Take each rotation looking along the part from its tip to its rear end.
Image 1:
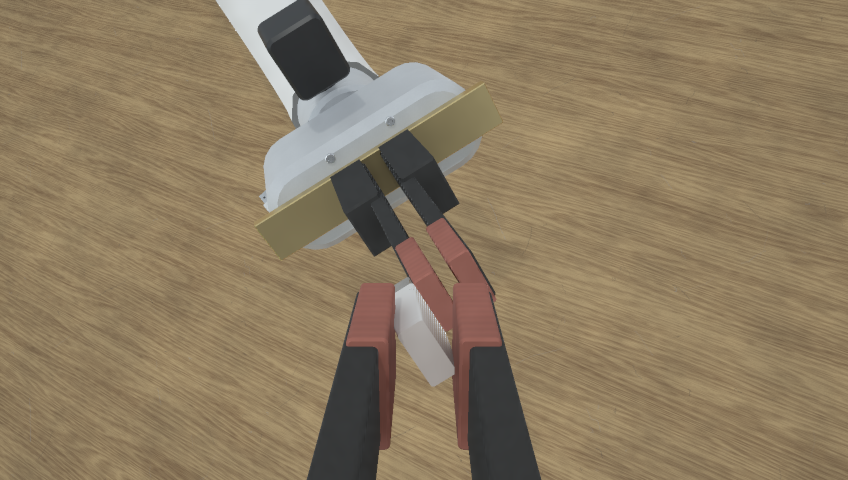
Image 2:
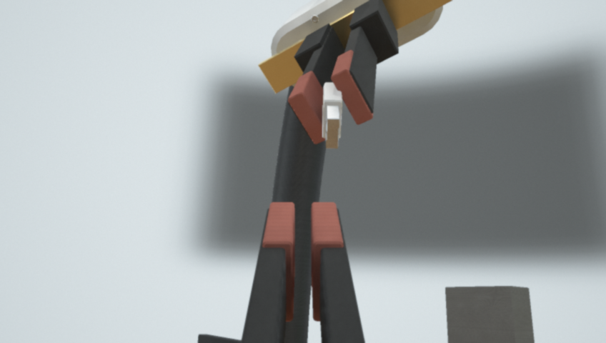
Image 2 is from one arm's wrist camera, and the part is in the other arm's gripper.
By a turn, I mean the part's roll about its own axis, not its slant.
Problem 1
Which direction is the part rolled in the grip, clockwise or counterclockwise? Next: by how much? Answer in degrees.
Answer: clockwise, 32°
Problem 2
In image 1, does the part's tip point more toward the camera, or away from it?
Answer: away
